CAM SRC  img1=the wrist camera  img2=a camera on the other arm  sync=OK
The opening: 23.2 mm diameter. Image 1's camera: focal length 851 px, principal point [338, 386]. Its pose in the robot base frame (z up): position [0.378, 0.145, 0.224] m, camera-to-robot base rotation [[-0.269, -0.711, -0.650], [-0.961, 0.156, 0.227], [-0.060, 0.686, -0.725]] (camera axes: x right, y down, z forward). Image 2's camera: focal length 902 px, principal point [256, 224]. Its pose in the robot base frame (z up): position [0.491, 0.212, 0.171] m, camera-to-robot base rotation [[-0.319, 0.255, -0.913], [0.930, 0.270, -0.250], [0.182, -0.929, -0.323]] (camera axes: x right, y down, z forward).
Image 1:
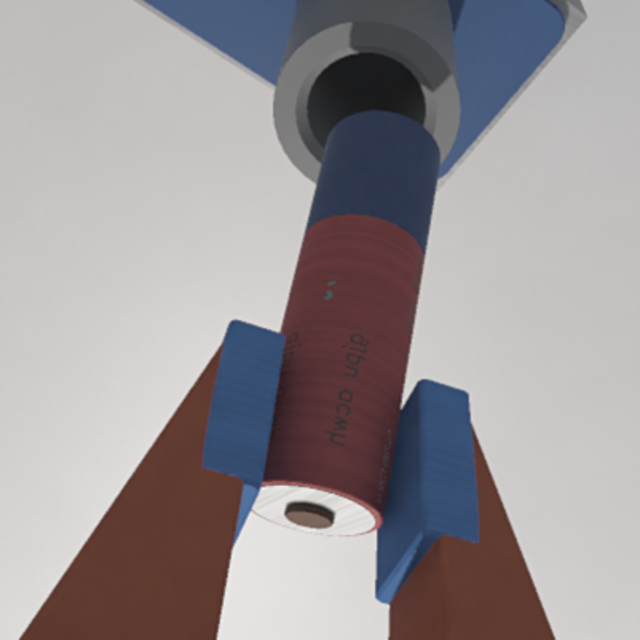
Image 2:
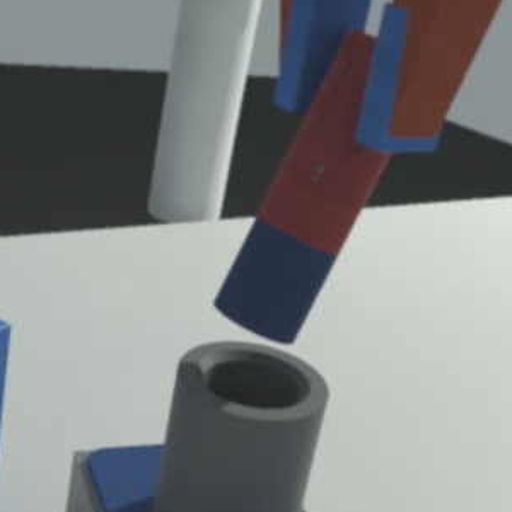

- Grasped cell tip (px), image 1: [383, 153]
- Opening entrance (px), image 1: [365, 116]
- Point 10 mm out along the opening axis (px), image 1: [363, 141]
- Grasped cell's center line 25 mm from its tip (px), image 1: [361, 262]
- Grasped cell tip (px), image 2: [253, 323]
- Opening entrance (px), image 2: [253, 377]
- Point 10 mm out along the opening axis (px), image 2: [261, 339]
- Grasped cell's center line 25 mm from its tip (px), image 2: [301, 228]
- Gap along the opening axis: 12.4 mm
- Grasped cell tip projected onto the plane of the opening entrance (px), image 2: [243, 369]
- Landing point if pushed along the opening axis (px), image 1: [384, 122]
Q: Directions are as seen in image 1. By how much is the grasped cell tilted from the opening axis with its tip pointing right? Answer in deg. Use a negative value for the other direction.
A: 6.3
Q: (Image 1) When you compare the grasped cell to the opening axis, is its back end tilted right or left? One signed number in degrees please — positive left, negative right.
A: 6.3
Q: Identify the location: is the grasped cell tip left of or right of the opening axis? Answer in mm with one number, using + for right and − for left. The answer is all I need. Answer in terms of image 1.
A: 3.7
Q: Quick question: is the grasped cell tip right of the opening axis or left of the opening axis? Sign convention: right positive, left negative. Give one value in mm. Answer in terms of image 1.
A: 3.7
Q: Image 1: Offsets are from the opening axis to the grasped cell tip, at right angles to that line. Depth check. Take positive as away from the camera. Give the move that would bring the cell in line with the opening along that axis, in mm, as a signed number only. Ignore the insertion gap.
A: -1.0
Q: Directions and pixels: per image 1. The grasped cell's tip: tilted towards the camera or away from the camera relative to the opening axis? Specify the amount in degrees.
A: 18.5° towards
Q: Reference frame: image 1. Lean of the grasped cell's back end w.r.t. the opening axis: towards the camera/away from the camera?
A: Away
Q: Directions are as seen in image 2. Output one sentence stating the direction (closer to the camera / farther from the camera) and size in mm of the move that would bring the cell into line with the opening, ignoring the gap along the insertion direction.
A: Move it 2.8 mm closer to the camera.
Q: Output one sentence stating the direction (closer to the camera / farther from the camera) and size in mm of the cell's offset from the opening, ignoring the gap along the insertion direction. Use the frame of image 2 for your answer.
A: The cell is 2.8 mm farther from the camera.
